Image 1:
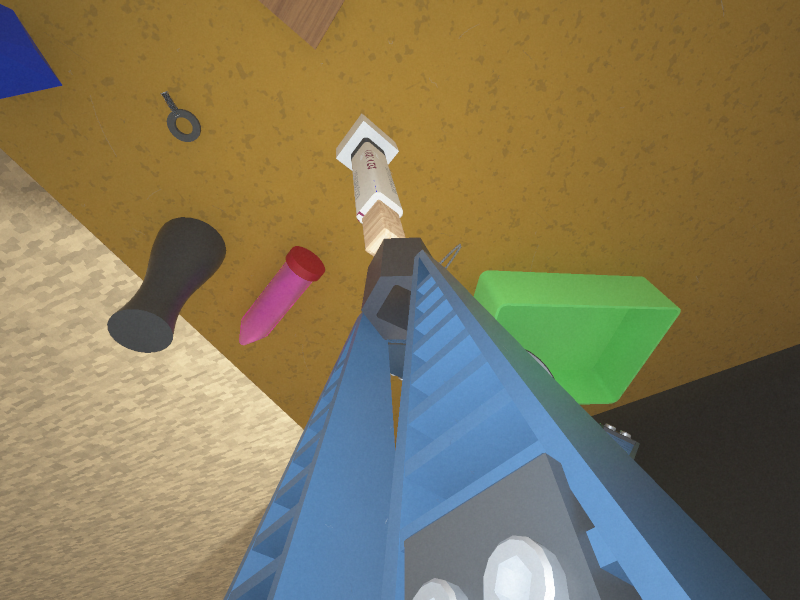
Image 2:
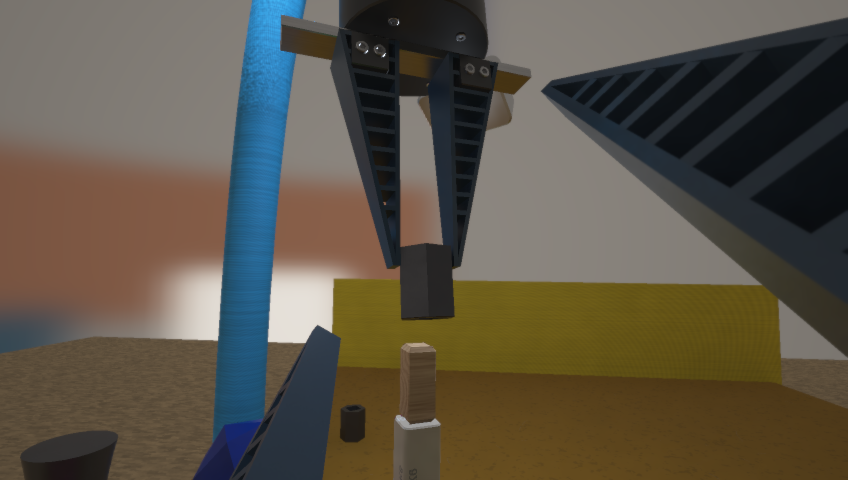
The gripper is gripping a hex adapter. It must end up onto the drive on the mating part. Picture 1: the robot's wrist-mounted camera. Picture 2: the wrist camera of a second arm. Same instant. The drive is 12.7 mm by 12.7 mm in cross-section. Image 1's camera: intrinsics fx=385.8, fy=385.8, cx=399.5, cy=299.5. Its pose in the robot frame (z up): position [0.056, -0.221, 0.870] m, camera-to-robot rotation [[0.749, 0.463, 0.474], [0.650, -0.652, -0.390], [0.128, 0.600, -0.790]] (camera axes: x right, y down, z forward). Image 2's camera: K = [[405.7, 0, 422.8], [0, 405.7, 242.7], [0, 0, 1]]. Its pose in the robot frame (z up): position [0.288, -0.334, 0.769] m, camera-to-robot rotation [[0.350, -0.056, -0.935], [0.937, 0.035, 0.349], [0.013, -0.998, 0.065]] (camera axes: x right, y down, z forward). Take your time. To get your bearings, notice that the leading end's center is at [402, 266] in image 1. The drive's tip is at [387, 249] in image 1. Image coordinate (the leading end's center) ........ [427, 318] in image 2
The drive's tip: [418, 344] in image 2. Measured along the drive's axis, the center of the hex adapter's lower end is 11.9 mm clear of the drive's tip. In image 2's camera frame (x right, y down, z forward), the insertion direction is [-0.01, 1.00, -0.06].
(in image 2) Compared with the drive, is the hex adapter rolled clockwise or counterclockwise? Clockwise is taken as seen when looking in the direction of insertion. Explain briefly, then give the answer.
Across its leading end, its midline runs from [402, 318] to [449, 318]
Matched to the drive, that would run from [400, 319] to [452, 318]
So it's rolled about 12° counterclockwise
So: counterclockwise
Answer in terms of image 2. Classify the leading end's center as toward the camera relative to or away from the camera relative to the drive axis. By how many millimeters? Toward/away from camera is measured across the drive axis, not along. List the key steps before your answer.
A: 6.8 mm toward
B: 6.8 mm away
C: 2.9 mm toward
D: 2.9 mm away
Image 2: leading end at [427, 318], drive at [418, 344]
Image 1: leading end at [402, 266], drive at [387, 249]
Let g be the gap along the axis, d the offset away from image 2's camera, and s the offset to the right in image 2
s ≈ 3.9 mm
In image 2 it looks 11.2 mm out along the axis: 0.98 g + 0.18 d = 11.2
In image 1 it looks 7.2 mm out along the axis: 0.5 g - 0.81 d - 0.29 s = 7.2
Solving: g = 12.0 mm, d = -2.9 mm
So: C
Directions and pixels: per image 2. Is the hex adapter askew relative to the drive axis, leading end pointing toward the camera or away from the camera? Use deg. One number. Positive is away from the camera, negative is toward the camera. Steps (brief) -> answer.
If it were straight, the hex adapter would be seen about 83° from end-on
It's seen about 93° from end-on
Its back end leans 93 - 83 = 10° away from the camera, so its leading end points toward the camera
So: -10
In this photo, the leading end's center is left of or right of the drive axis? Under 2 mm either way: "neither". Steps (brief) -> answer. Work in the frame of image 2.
Leading end at [427, 318], drive at [418, 344]
Gap along the axis ≈ 11.9 mm
Pushed straight on, it lands at [426, 346]
Its miss has a component of 8.8 px right
Scale that way ≈ 2.27 px/mm
Offset = 8.8 / 2.27 = 3.9 mm
So: right
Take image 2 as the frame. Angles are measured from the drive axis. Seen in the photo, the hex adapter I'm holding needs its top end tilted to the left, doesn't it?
No
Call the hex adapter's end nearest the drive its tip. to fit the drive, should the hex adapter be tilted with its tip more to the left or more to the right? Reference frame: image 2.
left
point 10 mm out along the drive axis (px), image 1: [389, 262]
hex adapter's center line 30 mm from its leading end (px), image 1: [403, 307]
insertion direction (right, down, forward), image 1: [-0.13, -0.60, 0.79]
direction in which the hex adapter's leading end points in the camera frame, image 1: [0.00, -0.50, 0.87]
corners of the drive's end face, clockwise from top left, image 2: [403, 343], [424, 342], [433, 346], [410, 347]
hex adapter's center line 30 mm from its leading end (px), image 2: [424, 252]
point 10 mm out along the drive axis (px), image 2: [418, 322]
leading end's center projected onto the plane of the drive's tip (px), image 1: [398, 250]
